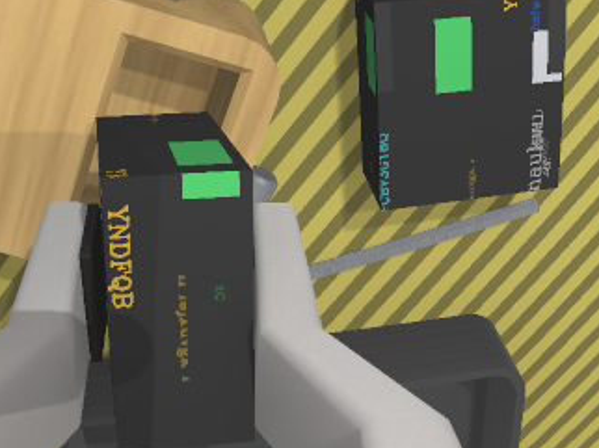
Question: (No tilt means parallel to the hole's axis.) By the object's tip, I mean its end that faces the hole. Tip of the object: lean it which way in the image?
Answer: Right
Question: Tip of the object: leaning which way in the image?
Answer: Left
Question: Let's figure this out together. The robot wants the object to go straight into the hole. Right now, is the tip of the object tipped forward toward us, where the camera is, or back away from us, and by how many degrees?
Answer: Back away from us, 12 degrees.
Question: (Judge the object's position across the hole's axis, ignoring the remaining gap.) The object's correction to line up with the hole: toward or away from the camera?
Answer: Toward
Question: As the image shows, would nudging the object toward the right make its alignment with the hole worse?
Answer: Yes
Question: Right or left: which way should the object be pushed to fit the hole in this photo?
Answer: It should be pushed to the left.
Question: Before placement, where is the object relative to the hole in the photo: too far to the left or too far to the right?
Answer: It's too far to the right.
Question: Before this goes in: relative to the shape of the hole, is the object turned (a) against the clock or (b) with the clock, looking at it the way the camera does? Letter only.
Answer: a
